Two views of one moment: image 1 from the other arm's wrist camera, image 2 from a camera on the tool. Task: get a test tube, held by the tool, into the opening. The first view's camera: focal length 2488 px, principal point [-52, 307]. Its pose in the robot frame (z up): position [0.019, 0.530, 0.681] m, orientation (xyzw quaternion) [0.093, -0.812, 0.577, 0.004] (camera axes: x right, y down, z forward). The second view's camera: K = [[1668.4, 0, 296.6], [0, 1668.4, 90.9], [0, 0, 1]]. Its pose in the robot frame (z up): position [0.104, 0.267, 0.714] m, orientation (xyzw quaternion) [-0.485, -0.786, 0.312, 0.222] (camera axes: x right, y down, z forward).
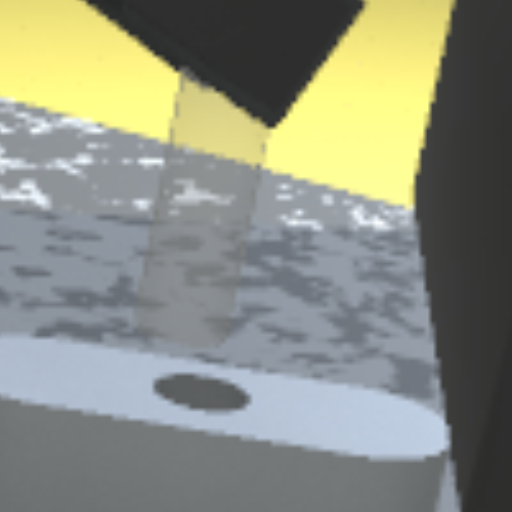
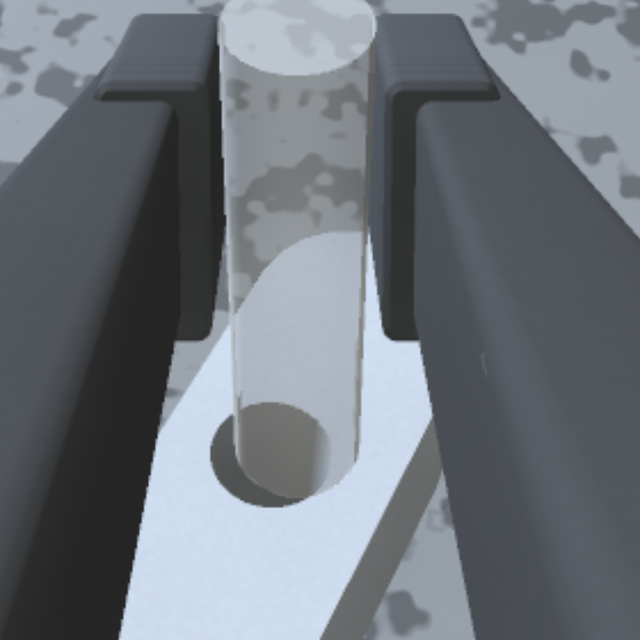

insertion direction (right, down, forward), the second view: [-0.05, 0.71, 0.71]
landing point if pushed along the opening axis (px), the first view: [169, 399]
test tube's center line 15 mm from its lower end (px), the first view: [202, 218]
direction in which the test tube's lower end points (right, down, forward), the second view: [0.00, 0.75, 0.66]
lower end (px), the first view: [179, 333]
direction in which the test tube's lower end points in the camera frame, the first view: [-0.16, 0.95, 0.27]
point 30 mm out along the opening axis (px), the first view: [237, 168]
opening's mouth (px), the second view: [271, 453]
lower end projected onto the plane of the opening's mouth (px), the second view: [292, 500]
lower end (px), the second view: [297, 450]

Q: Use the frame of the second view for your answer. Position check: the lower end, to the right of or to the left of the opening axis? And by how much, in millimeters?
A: 2.5 mm right

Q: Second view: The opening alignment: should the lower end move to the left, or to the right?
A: left
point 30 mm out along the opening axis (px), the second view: [283, 267]
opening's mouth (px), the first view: [201, 392]

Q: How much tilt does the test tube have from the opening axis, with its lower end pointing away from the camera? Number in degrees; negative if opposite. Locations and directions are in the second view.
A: -4
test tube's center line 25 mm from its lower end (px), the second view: [297, 272]

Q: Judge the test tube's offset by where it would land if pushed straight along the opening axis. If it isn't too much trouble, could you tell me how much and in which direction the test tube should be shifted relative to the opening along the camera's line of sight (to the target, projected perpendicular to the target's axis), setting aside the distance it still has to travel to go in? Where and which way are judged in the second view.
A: 5.3 mm away from the camera

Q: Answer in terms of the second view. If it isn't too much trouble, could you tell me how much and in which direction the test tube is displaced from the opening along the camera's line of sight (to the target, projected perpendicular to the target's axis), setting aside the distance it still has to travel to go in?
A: 5.3 mm toward the camera

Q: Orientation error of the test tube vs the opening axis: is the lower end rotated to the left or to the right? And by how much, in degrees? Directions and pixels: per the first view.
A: 2° left

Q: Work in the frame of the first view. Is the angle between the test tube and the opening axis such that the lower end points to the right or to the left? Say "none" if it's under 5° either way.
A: none
